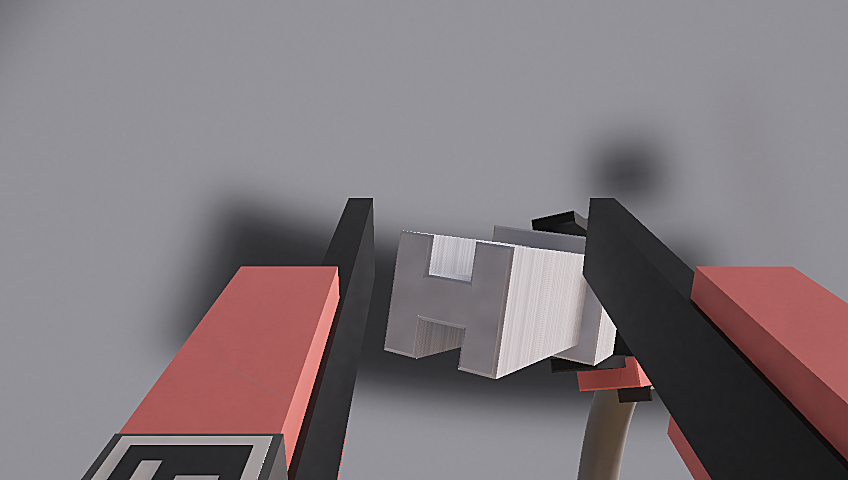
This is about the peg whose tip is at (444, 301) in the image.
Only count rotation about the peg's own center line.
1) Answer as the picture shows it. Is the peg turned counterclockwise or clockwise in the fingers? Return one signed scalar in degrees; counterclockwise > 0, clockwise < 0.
-19
